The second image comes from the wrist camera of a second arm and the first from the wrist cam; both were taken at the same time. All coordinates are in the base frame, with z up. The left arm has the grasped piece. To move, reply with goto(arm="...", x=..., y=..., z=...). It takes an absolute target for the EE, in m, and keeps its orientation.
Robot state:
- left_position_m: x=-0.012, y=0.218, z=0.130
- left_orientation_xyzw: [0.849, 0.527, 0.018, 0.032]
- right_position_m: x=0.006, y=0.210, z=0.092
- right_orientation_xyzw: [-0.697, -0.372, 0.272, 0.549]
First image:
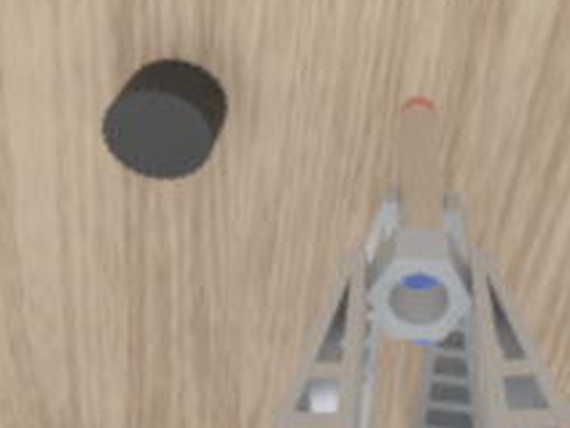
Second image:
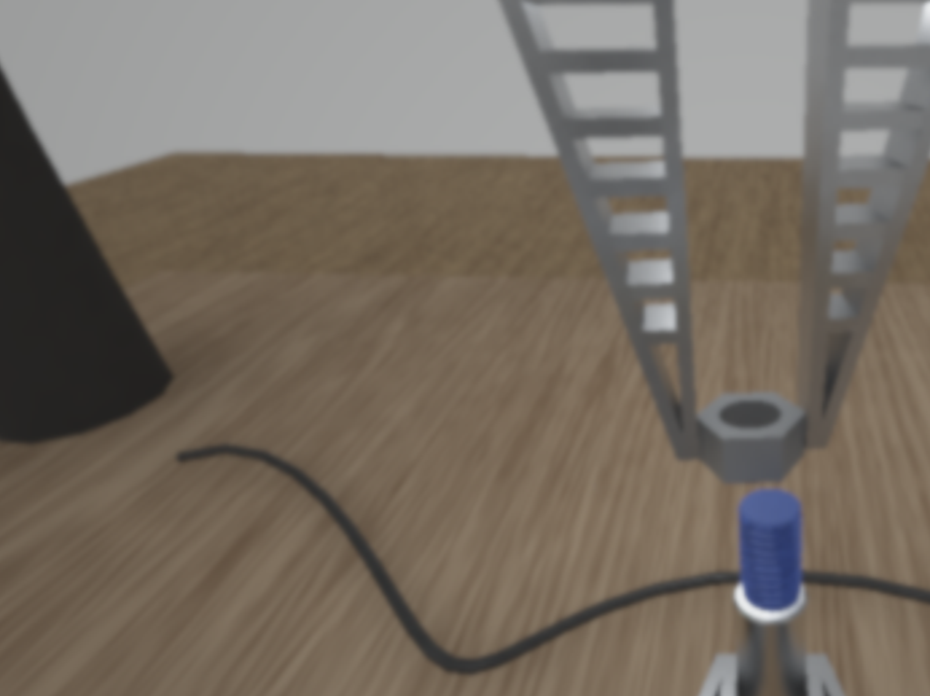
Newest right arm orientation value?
[-0.697, -0.372, 0.272, 0.549]
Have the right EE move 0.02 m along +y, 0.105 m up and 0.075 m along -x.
goto(arm="right", x=-0.069, y=0.230, z=0.197)
